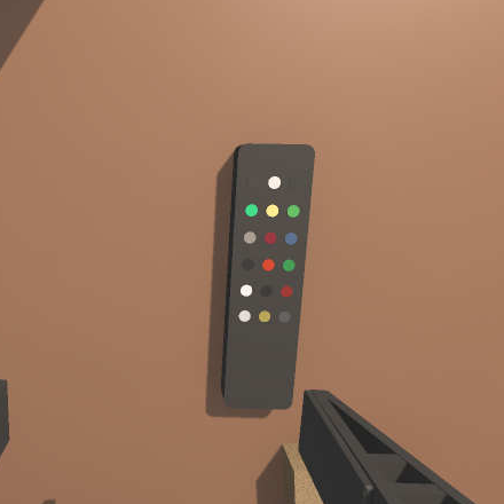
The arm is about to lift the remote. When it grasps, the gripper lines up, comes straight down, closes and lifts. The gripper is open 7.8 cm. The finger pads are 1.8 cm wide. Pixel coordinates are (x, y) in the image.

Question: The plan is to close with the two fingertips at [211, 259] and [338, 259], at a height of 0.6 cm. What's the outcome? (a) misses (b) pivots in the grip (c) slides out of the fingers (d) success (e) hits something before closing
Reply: d
